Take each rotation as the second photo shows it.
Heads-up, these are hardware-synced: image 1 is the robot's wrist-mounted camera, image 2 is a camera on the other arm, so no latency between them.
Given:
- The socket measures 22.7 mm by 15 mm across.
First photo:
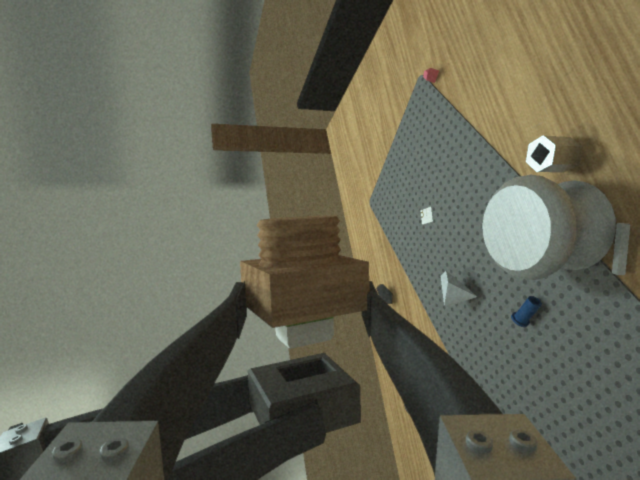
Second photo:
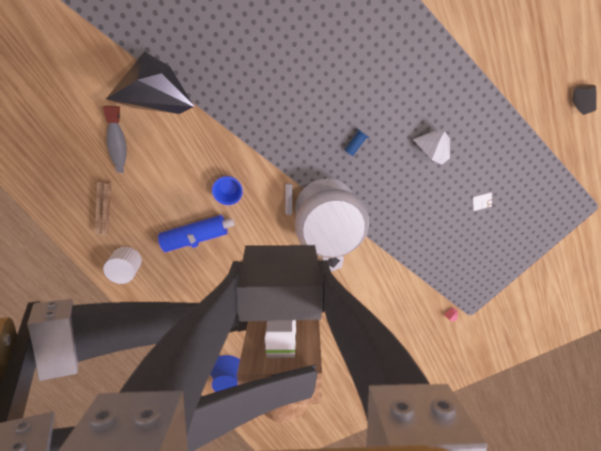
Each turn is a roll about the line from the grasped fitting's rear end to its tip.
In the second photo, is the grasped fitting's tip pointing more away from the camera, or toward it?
toward
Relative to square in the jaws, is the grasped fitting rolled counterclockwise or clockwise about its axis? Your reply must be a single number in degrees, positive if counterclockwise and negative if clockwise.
-24
